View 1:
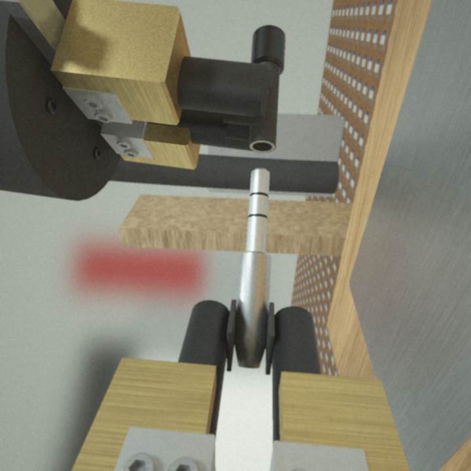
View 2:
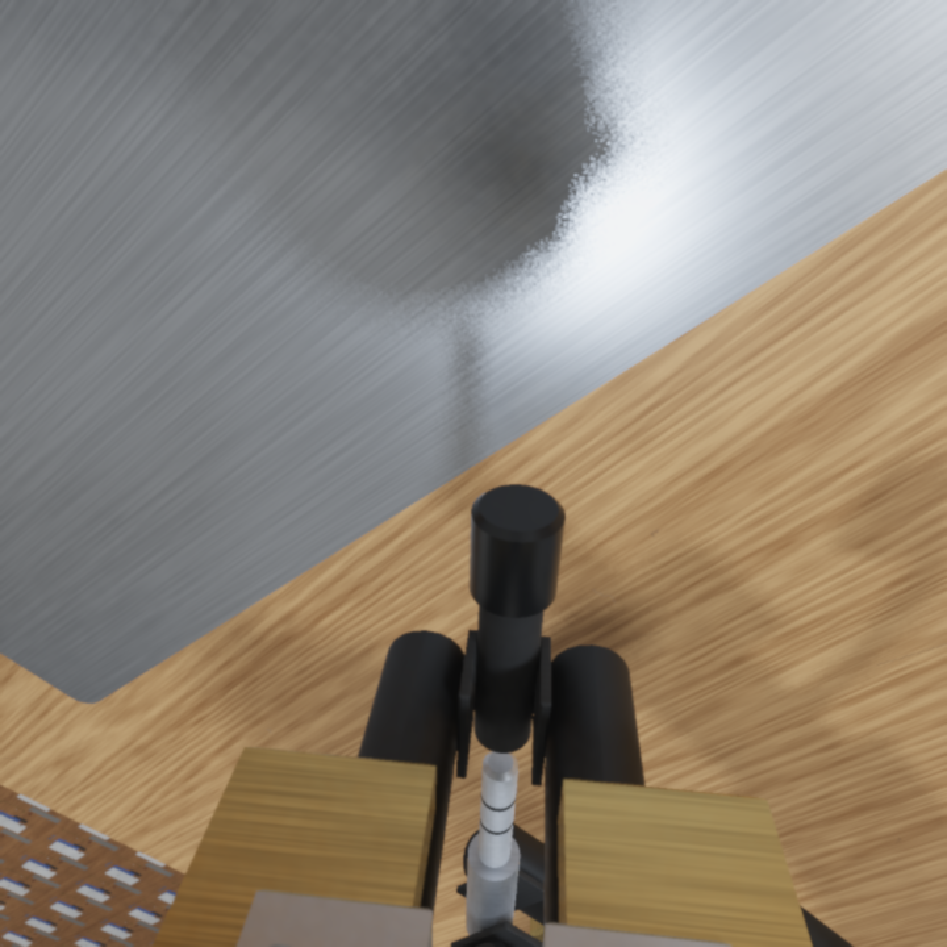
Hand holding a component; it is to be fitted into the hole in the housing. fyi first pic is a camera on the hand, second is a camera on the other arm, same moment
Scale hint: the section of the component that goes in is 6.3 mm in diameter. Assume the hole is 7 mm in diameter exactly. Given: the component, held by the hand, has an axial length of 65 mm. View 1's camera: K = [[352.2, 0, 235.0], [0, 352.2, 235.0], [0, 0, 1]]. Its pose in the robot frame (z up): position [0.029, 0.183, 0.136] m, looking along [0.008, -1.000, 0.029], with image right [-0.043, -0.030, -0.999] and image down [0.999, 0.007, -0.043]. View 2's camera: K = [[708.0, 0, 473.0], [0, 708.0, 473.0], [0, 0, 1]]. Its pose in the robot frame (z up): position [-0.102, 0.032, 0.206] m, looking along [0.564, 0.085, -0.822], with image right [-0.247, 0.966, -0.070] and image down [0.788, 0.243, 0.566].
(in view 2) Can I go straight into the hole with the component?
Yes. It's lined up and straight, so slide it straight in.
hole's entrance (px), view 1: (262, 146)
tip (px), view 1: (260, 170)
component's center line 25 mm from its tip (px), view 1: (256, 240)
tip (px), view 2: (500, 762)
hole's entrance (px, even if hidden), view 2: (502, 728)
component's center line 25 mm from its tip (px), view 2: (495, 840)
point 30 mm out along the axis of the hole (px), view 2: (495, 828)
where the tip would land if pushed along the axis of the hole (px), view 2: (503, 728)
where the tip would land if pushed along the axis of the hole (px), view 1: (262, 146)
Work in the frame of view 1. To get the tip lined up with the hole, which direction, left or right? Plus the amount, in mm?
0.1 mm right
